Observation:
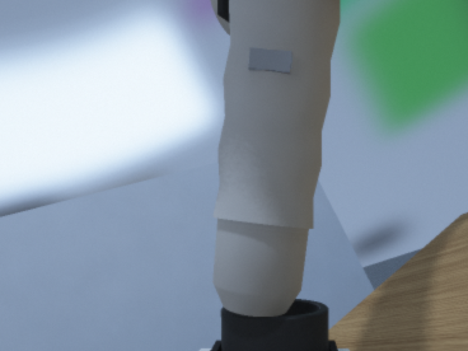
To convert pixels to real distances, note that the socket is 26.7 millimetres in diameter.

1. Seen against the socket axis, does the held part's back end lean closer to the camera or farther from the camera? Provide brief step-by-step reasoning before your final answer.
If it were straight, the held part would be seen about 79° from end-on
It's seen about 74° from end-on
Its back end leans 79 - 74 = 5° closer to the camera, so its tip points farther from the camera
=> Closer
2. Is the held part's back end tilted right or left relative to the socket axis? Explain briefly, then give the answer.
Tip at (255,306)
50 mm back along its center line: (274,115)
If it were straight, that would be at (253,119)
The difference has a component of 21.5 px right
At about 3.9 px/mm, that's 21.5 / 3.9 = 5.5 mm
Its back end leans asin(5.5 / 50) = 6° that way, so its tip points left
=> Right
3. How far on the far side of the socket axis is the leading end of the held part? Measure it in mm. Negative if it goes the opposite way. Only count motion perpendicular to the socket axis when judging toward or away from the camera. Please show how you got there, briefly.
Tip at (255,306), socket at (275,306)
Gap along the axis ≈ 1.4 mm
Pushed straight in, it lands at (255,311)
Its miss has a component of 4.9 px closer to the camera
Scale that way ≈ 0.67 px/mm
Offset = 4.9 / 0.67 = 7.3 mm
=> -7.3
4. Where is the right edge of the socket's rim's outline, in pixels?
(319,305)
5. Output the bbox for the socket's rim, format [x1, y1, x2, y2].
[230, 299, 319, 315]
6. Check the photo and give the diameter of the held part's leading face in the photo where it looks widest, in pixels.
64 px
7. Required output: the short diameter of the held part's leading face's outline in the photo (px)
18 px
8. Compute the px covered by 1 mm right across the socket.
3.3
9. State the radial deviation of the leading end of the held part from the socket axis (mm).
9.3 mm
